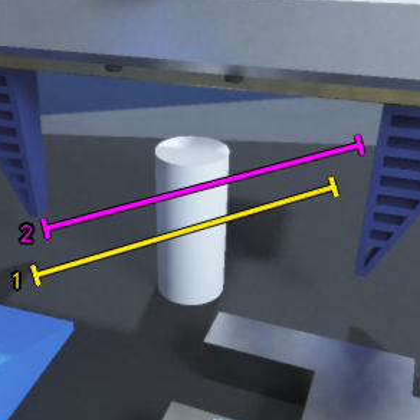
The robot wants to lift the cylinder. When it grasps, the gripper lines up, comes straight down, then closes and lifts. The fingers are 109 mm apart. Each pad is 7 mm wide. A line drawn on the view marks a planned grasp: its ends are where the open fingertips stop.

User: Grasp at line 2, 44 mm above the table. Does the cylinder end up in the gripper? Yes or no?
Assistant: No
